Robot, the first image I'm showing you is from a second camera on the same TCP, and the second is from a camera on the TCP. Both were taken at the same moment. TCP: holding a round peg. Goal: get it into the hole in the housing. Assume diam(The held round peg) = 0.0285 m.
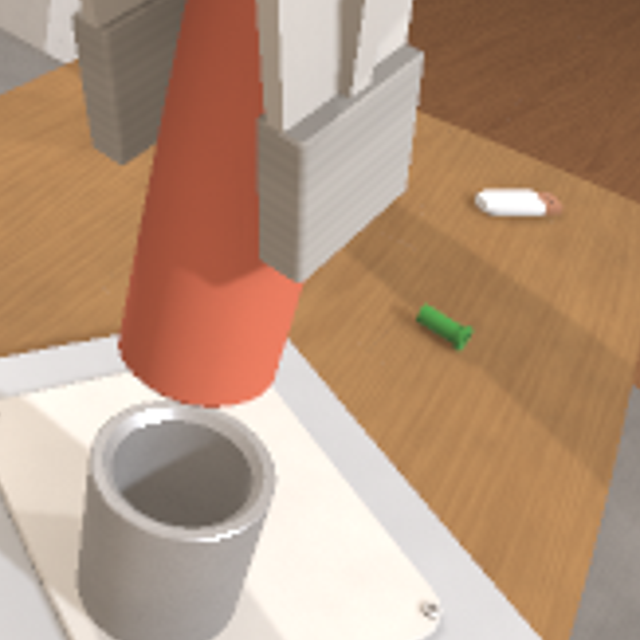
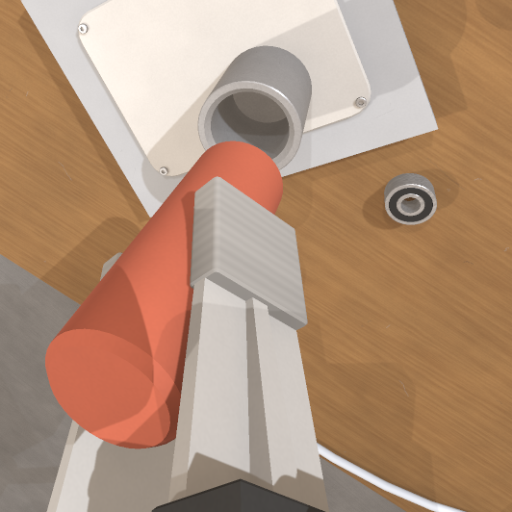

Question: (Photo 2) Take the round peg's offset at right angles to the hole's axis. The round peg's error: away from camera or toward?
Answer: Away from the camera.
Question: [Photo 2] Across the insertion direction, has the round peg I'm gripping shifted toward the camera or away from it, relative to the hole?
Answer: It has shifted away from the camera.
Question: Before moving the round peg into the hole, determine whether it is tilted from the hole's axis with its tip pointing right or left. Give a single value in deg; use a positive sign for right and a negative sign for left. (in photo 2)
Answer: 5
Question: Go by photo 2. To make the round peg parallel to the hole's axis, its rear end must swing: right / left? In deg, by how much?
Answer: 5° right
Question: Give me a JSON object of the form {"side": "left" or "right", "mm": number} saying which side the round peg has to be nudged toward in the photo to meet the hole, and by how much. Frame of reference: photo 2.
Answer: {"side": "left", "mm": 3.6}
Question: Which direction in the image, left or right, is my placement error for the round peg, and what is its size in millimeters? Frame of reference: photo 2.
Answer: Right, 3.6 mm
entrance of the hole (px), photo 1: [184, 465]
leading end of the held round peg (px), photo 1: [195, 362]
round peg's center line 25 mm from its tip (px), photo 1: [224, 243]
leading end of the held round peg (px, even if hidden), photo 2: [239, 180]
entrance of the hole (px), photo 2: [248, 131]
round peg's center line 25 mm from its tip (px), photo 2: [214, 220]
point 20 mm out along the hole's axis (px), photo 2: [237, 156]
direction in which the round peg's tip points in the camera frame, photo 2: [0.35, -0.43, 0.83]
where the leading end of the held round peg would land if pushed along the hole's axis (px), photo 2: [256, 138]
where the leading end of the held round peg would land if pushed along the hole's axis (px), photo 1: [172, 474]
